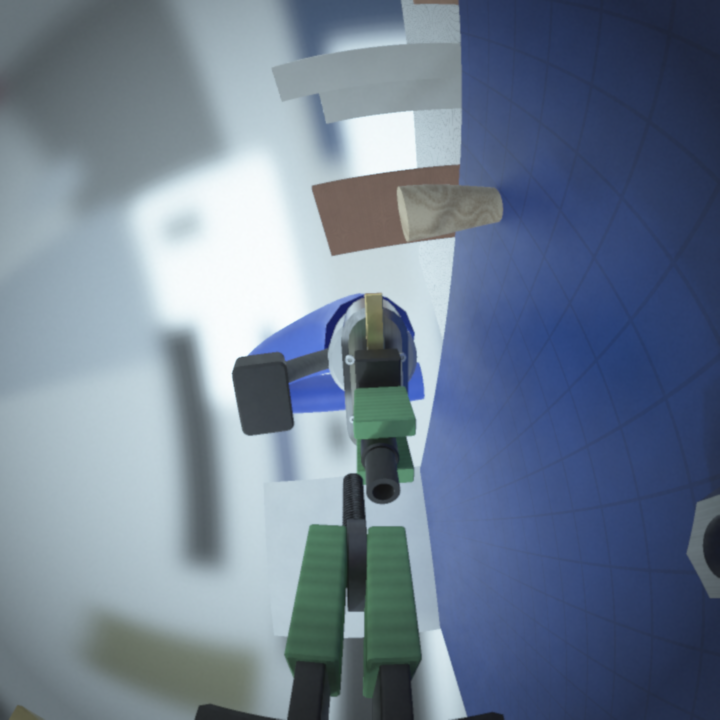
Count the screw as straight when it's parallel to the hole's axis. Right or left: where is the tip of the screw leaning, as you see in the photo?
left

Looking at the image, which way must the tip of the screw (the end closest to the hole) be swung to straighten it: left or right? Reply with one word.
right

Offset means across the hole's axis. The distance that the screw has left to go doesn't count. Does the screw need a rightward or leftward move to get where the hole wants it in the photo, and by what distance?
Rightward, 9 mm

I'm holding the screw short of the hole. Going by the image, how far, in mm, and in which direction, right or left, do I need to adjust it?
9 mm, right

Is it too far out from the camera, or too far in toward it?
Too far in toward the camera, 8 mm.

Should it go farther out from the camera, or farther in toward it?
Farther out from the camera, 8 mm.

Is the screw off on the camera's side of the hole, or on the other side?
the camera's side
